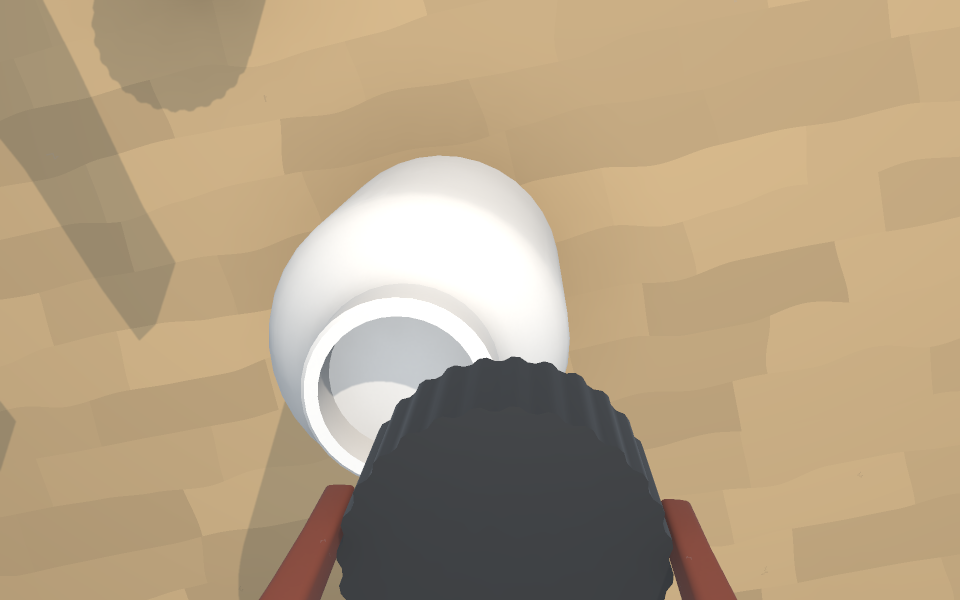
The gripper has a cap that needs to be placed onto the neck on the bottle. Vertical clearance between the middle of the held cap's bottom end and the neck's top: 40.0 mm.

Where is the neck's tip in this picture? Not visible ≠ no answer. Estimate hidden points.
(399, 395)
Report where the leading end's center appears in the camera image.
(506, 494)
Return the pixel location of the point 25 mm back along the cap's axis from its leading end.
(504, 560)
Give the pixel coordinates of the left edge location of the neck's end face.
(304, 377)
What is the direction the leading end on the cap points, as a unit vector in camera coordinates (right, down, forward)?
[0.04, -0.21, 0.98]
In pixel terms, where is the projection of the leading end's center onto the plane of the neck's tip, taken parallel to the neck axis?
(509, 414)
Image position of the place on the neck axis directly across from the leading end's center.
(372, 471)
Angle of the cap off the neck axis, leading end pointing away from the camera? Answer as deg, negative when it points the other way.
2
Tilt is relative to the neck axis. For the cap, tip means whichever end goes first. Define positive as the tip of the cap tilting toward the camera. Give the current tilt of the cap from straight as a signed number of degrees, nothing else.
-2
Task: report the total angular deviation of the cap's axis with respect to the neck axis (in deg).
2°
